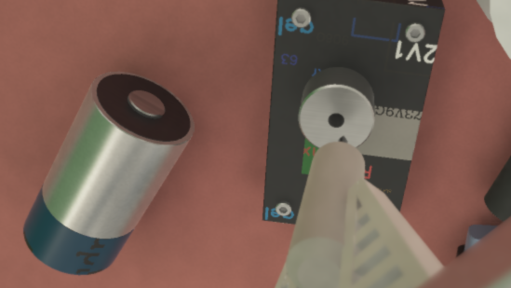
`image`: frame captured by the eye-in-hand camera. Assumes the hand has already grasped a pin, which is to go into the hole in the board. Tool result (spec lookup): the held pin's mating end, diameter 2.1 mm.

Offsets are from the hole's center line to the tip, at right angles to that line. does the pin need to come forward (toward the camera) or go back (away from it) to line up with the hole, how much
forward, 1.9 mm
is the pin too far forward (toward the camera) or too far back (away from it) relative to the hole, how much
too far back, 1.9 mm
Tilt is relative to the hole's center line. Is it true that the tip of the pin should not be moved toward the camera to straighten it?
No
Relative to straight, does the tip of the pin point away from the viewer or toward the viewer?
away
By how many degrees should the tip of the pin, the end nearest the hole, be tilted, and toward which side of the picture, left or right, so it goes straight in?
2° to the left
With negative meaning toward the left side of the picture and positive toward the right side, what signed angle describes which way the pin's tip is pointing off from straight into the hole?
+2°
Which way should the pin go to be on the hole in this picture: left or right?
left
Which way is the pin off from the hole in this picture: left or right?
right
